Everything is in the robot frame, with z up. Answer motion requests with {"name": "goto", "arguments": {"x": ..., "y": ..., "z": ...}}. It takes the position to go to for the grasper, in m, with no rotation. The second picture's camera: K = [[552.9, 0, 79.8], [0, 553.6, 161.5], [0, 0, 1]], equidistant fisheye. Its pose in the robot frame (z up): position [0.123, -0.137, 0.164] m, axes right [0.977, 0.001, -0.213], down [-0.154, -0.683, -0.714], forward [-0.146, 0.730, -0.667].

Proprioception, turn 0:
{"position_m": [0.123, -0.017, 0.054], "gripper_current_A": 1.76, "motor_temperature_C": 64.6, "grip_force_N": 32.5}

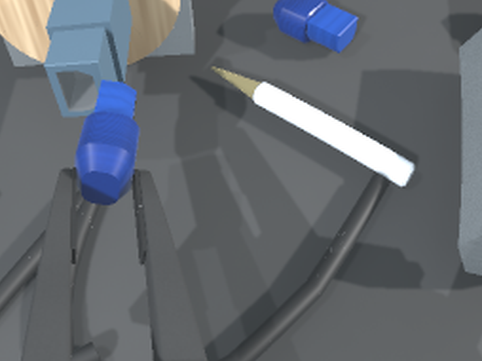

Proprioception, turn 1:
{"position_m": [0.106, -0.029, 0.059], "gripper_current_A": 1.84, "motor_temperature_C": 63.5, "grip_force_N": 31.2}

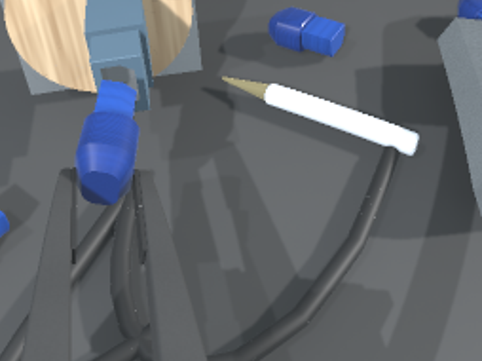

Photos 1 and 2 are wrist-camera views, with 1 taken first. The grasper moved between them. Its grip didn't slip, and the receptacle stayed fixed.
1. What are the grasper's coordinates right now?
[0.106, -0.029, 0.059]
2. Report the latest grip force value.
31.2 N
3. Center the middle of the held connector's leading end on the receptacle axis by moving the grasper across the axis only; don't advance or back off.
{"name": "goto", "arguments": {"x": 0.106, "y": -0.029, "z": 0.053}}
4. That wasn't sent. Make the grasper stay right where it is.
{"name": "goto", "arguments": {"x": 0.106, "y": -0.029, "z": 0.059}}
